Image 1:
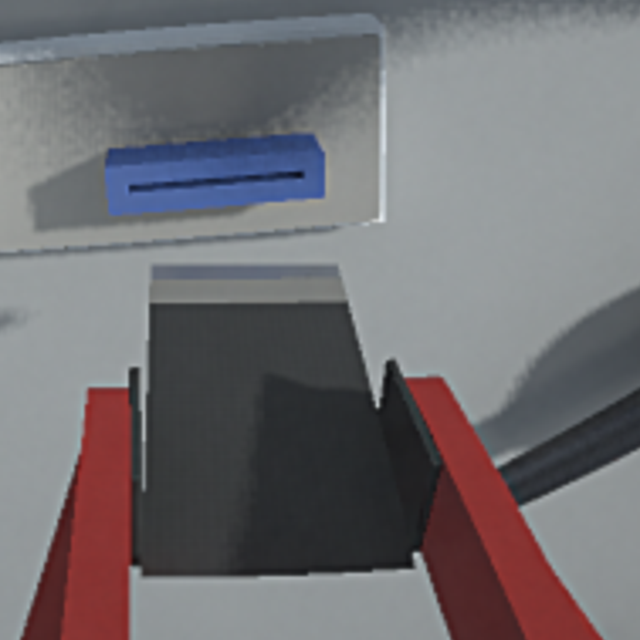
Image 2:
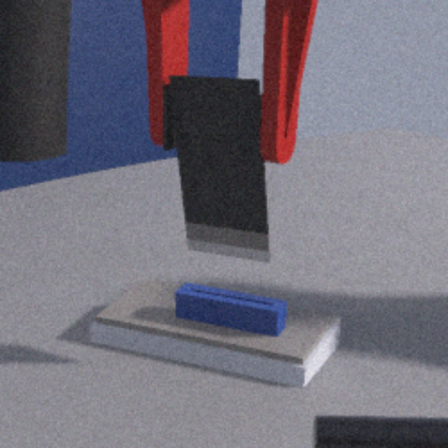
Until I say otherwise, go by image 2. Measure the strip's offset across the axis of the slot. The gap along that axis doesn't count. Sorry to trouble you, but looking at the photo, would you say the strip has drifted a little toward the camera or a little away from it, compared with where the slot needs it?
toward
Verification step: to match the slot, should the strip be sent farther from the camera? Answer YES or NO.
YES
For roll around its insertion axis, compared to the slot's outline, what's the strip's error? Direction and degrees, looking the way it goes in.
Clockwise 4°
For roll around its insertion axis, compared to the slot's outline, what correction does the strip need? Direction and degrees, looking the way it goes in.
Counterclockwise 4°
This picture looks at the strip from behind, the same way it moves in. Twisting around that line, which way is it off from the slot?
Clockwise.
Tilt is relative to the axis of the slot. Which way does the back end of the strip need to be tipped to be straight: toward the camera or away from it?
The back end needs to be tipped away from the camera.
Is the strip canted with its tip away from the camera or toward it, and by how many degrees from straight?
Tip away from the camera, 6°
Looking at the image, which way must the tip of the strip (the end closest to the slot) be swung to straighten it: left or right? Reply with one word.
left
